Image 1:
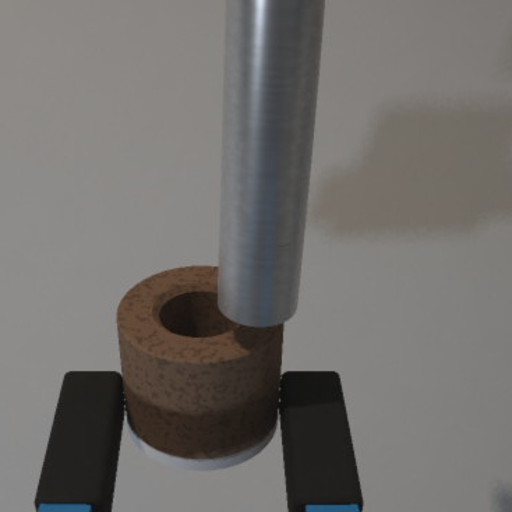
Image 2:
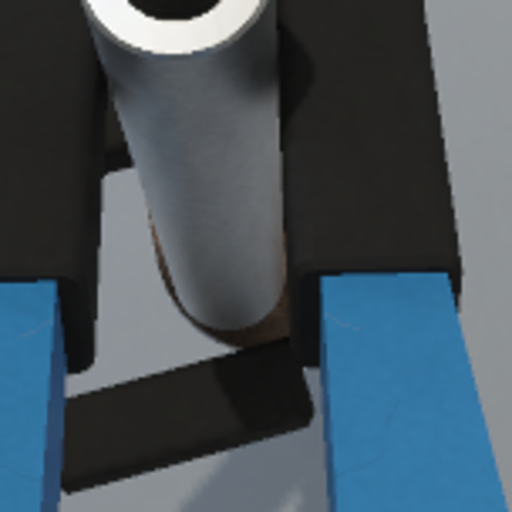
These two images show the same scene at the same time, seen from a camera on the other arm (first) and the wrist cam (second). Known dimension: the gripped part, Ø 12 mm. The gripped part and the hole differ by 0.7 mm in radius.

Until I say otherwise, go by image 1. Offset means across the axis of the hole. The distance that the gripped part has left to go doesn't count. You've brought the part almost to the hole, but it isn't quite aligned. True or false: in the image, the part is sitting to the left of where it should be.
False
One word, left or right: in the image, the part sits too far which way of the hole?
right
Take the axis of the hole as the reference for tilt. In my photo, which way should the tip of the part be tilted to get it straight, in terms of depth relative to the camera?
Toward the camera
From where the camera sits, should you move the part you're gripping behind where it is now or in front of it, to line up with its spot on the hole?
Behind
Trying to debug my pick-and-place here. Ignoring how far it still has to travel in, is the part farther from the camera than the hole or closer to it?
Closer
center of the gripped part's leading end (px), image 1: (257, 302)
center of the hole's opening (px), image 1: (200, 308)
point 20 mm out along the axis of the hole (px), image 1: (198, 197)
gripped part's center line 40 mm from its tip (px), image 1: (272, 42)
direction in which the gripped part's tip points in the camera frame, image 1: [-0.02, 0.73, 0.69]
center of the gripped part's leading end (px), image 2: (228, 275)
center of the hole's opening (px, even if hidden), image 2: (267, 197)
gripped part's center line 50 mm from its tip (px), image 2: (208, 158)
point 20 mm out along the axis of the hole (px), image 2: (269, 145)
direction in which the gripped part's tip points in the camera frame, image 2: [0.03, 0.32, 0.95]
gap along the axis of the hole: 6.0 mm
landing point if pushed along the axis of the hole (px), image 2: (229, 287)
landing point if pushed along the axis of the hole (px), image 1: (256, 334)
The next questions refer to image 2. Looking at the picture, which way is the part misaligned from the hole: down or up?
Down
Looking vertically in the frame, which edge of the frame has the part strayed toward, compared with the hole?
The bottom edge
